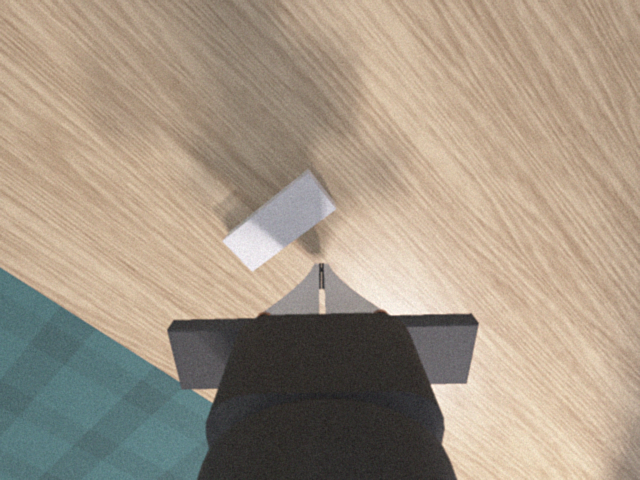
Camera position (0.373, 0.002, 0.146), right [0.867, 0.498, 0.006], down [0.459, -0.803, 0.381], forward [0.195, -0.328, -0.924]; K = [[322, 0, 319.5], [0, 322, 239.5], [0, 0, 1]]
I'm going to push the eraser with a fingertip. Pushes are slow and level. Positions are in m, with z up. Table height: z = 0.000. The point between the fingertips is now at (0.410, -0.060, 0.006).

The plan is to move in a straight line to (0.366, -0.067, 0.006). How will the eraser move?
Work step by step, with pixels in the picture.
The push goes from (321, 267) to (231, 237).
In the picture, it goes mostly left.
The center of mass is at (279, 221).
The push's line passes below the center of mass.
Pushing left, below the center of mass, turns it clockwise.
Answer: It slides, and turns clockwise by about 35° (seen from above).
